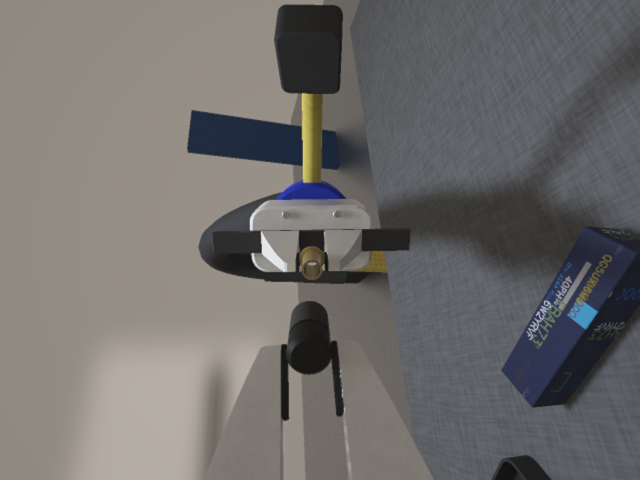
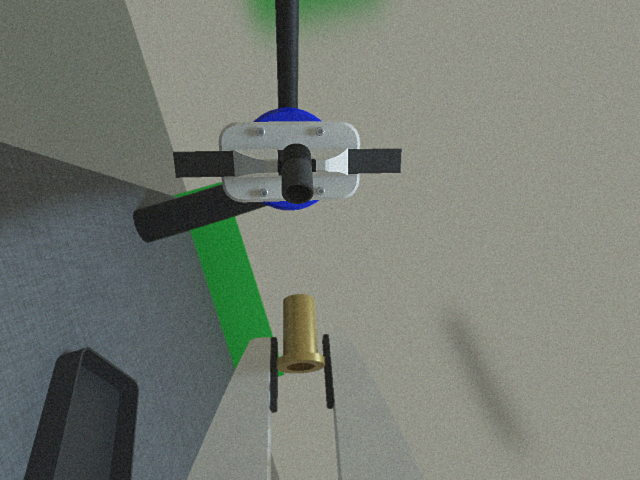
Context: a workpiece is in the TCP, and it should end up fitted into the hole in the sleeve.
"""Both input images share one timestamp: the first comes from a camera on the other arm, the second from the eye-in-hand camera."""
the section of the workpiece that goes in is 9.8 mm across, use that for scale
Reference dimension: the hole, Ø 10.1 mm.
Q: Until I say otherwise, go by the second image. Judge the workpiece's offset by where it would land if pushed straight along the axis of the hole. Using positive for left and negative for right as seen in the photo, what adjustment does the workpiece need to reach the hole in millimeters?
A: -1.0 mm
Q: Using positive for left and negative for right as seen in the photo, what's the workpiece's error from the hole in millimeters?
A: +1.0 mm
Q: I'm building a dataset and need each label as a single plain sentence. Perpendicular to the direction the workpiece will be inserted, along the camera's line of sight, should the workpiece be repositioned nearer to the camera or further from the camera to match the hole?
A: It should be repositioned further from the camera.
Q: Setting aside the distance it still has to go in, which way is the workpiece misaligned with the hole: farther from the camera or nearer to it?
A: Nearer
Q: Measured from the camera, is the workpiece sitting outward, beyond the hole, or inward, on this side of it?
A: Inward
